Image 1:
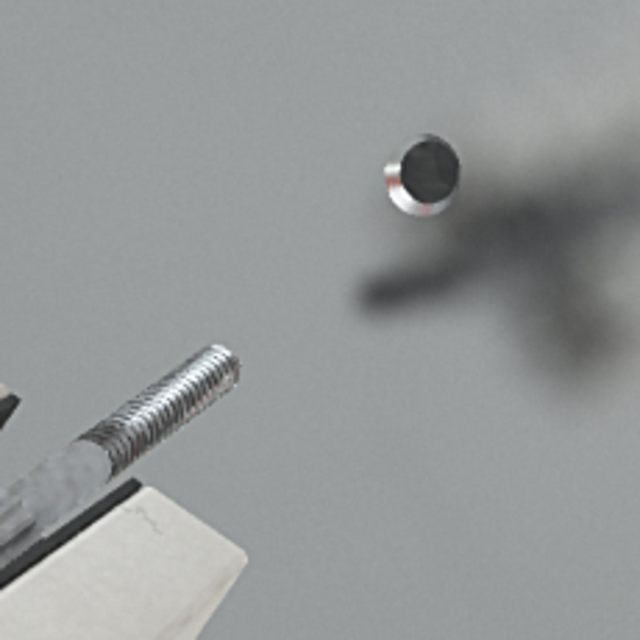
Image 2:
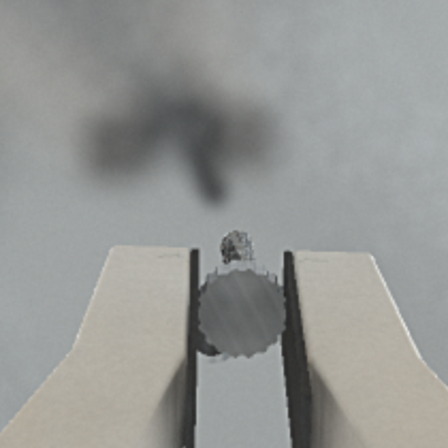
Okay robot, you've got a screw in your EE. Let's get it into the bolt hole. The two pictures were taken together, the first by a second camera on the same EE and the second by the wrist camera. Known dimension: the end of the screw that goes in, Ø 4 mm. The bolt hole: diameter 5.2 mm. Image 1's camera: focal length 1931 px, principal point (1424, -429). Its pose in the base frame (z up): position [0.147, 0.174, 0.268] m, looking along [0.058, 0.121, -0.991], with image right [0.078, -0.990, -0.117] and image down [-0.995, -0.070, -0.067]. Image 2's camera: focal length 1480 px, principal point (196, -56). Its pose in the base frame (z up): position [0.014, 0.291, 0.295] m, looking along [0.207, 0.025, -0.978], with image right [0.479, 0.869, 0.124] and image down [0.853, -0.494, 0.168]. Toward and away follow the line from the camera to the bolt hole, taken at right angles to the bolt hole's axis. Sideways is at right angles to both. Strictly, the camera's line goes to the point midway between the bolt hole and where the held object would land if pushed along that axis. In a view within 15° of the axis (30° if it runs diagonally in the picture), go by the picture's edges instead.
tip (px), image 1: (218, 367)
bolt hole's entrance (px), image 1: (423, 174)
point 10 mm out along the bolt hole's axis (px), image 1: (342, 205)
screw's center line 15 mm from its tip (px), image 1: (73, 474)
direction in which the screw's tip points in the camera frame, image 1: [0.07, -0.09, 0.99]
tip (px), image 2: (236, 245)
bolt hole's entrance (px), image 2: (213, 340)
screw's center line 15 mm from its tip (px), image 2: (239, 280)
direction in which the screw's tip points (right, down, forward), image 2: [0.01, -0.06, 1.00]
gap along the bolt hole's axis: 9.3 mm
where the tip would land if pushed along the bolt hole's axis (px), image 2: (226, 218)
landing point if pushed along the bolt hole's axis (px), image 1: (300, 329)

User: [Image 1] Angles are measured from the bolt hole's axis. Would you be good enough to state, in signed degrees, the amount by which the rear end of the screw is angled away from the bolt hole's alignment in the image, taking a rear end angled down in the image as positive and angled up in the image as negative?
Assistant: +10°

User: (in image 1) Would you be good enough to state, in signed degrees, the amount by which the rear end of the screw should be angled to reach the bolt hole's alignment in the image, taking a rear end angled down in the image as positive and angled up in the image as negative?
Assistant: -10°

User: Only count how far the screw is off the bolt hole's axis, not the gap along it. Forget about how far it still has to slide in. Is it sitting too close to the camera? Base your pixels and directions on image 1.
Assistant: No

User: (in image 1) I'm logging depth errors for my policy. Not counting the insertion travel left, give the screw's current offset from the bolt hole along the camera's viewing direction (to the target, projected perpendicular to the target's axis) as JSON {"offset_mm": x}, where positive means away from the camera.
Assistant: {"offset_mm": 14.7}

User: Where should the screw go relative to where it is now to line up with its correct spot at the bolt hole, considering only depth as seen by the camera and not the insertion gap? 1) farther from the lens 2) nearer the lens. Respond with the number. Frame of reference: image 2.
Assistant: 1

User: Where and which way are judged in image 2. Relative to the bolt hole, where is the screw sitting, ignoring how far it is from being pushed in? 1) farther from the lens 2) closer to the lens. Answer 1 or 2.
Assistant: 2
